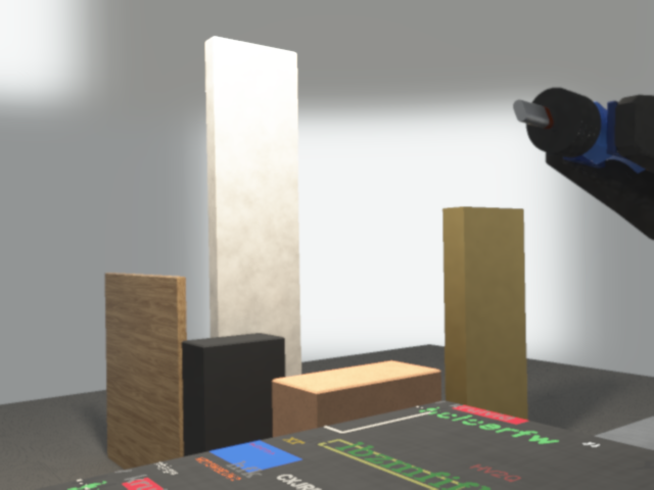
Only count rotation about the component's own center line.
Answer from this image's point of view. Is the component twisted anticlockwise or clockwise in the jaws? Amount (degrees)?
21° anticlockwise
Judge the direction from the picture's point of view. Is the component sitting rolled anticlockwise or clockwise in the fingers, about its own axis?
Anticlockwise
